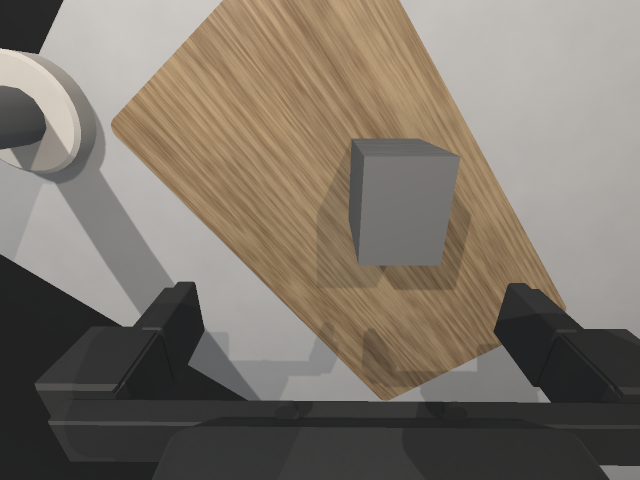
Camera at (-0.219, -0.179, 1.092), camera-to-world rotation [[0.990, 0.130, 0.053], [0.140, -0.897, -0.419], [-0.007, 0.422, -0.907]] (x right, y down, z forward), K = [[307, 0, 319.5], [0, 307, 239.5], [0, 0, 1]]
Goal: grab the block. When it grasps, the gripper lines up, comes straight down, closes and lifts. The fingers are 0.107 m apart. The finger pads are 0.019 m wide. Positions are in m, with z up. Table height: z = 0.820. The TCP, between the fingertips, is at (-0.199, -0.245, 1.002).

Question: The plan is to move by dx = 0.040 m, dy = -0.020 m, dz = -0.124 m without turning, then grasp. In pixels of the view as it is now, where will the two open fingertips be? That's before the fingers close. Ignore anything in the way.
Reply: (313, 233) and (455, 233)

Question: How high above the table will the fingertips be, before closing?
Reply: 0.059 m

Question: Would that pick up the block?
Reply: Yes

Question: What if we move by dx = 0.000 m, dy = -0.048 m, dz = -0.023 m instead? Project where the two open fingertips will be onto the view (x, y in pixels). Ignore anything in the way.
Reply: (219, 357) and (437, 358)

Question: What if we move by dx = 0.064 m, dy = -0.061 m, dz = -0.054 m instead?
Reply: (339, 345) and (514, 346)

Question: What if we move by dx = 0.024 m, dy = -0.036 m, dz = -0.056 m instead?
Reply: (278, 302) and (463, 302)

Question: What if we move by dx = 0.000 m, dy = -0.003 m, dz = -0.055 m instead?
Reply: (238, 247) and (442, 247)

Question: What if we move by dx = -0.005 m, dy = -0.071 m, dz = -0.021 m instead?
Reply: (208, 390) and (415, 391)

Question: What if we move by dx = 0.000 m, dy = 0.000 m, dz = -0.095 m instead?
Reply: (254, 214) and (421, 215)

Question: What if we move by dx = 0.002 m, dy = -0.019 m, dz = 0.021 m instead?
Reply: (185, 395) and (518, 397)
